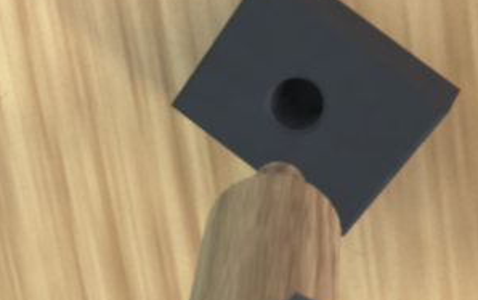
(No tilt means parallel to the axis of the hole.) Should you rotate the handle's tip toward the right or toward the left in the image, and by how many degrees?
Toward the right, 11°
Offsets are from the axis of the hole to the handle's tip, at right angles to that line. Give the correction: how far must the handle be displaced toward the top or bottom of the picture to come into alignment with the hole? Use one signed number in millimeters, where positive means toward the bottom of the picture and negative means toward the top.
-7 mm
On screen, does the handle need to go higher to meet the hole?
Yes
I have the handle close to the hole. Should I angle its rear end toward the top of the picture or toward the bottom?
Top
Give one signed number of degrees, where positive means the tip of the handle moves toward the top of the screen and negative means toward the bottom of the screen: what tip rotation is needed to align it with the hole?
-7
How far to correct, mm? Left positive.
5 mm
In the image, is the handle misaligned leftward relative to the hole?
No
